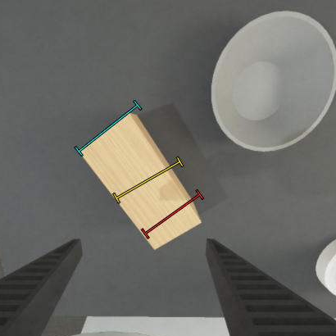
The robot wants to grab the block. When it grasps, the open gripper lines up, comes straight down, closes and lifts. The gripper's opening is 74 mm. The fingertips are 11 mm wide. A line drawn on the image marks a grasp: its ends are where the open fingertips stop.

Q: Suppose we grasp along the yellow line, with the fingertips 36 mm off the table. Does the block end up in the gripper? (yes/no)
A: yes
